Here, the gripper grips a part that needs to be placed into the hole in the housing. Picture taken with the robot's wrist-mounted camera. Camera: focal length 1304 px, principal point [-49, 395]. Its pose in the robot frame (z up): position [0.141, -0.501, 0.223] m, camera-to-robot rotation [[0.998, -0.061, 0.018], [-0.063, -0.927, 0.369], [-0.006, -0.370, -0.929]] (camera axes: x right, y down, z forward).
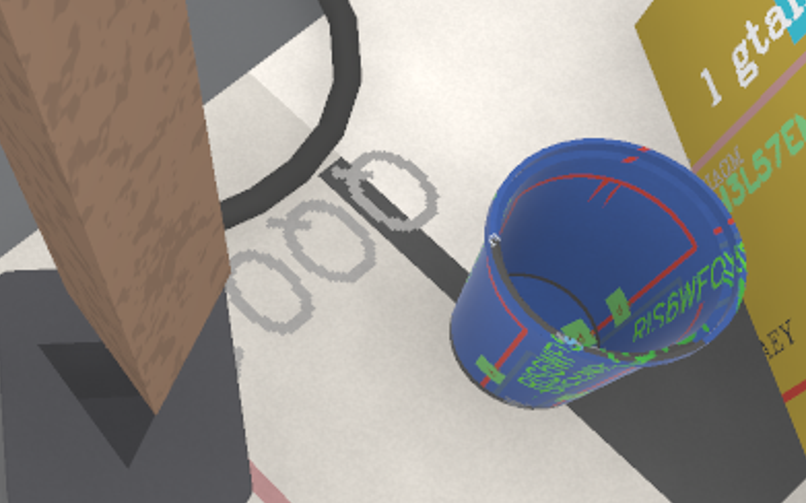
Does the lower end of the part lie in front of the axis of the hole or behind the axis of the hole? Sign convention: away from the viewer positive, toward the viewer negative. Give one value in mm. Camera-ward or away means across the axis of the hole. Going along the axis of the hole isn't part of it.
3
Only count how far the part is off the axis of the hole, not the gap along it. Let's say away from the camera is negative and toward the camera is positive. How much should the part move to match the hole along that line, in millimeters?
+3 mm
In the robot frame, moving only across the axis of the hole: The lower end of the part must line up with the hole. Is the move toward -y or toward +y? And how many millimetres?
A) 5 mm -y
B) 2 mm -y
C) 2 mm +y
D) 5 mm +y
B
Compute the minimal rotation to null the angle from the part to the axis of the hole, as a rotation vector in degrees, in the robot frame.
[0, 15, 0]
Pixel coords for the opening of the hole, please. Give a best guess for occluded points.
[119, 382]
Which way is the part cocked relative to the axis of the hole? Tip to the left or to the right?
right
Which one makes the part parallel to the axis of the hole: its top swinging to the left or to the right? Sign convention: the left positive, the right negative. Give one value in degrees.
-13.9
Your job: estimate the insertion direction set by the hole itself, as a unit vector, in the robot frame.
[0.00, 0.00, -1.00]
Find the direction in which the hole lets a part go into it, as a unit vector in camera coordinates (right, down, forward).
[0.01, 0.37, 0.93]
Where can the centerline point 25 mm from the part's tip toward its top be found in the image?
[124, 246]
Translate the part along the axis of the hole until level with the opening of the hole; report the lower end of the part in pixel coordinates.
[137, 366]
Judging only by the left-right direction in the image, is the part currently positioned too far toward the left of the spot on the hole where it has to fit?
No
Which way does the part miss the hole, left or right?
right
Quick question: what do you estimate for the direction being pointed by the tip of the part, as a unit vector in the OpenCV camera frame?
[0.27, 0.34, 0.90]
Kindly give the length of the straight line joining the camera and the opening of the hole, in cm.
19.7 cm
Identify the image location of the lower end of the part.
[150, 325]
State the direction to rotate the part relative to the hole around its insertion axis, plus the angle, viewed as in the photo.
counterclockwise, 2.6°
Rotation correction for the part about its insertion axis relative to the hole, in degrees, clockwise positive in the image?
-2.6
